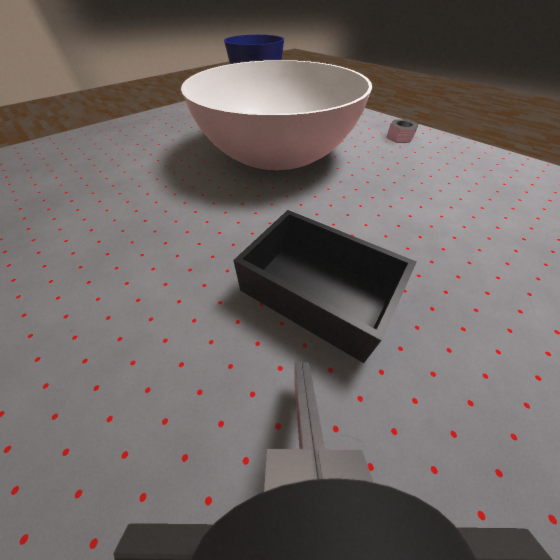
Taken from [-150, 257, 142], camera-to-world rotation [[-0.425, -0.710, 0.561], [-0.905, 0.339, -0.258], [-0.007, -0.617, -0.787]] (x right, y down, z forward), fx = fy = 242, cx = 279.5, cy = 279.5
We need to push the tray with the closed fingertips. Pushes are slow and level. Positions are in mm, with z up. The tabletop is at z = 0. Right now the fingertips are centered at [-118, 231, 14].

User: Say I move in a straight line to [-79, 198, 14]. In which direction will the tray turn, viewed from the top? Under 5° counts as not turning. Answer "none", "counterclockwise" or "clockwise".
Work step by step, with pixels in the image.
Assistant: The push goes from [301, 372] to [317, 294].
In the image, it goes mostly up.
The center of mass is at [320, 280].
The push's line passes through the center of mass.
Pushing up, through the center of mass, slides it with almost no turn.
Answer: none

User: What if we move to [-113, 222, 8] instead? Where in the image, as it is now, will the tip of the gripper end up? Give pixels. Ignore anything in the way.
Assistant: [310, 360]
